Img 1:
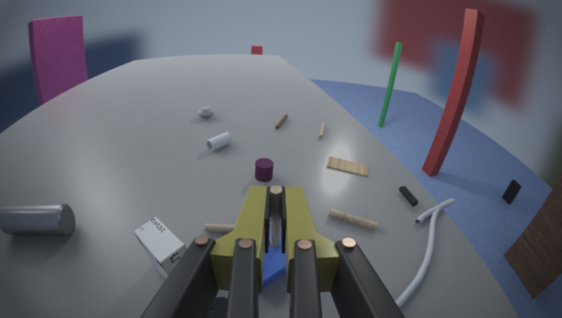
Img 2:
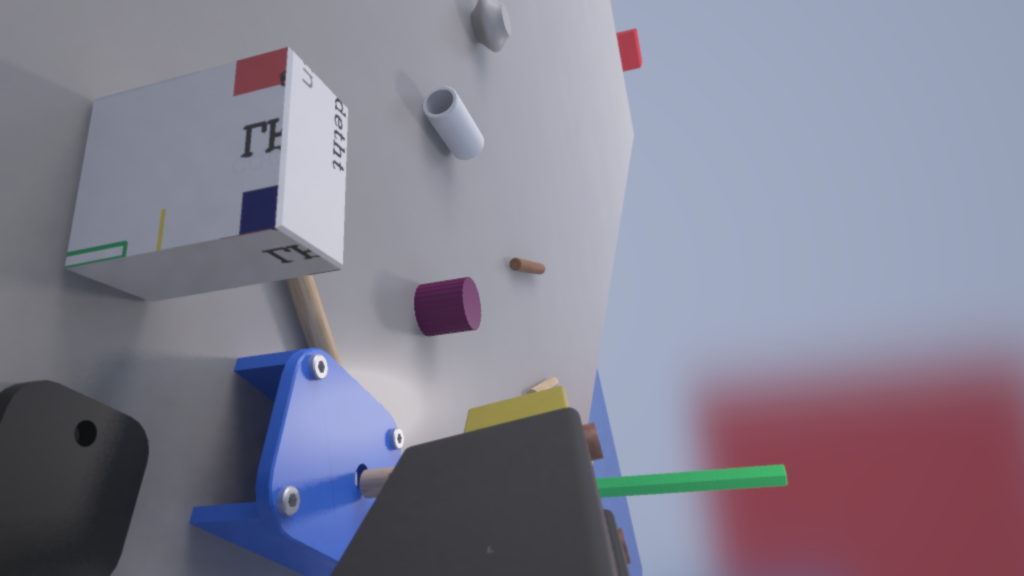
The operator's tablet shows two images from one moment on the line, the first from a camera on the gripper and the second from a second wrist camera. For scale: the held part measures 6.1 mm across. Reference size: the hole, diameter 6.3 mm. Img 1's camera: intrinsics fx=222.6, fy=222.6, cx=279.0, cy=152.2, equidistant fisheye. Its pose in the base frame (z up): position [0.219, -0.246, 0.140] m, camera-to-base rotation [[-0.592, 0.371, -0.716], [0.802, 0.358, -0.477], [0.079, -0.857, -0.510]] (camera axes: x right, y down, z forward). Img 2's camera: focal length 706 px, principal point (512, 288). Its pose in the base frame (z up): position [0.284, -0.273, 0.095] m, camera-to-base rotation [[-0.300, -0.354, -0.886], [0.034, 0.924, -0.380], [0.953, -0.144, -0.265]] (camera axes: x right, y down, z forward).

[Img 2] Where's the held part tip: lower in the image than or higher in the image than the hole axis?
lower
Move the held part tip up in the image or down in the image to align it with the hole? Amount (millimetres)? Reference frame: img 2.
up, 1.3 mm
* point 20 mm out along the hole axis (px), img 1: (275, 224)
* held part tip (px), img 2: (367, 484)
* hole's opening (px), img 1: (273, 243)
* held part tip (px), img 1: (275, 243)
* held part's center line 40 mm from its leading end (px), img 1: (275, 202)
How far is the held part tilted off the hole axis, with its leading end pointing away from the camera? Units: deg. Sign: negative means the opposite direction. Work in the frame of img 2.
4.4
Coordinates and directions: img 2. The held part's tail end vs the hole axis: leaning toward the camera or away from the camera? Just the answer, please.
toward
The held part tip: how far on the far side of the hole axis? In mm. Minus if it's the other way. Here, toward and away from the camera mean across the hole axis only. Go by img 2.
-0.1
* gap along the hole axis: 1.2 mm
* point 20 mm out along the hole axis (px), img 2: (448, 471)
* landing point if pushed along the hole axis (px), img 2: (362, 484)
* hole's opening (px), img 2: (362, 478)
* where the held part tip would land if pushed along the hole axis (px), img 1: (275, 244)
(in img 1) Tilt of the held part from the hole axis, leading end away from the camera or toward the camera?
away
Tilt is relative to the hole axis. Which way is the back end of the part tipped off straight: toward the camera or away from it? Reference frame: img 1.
The back end is tipped toward the camera.
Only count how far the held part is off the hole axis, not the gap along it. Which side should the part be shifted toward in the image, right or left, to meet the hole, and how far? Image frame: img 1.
Left, 1.1 mm
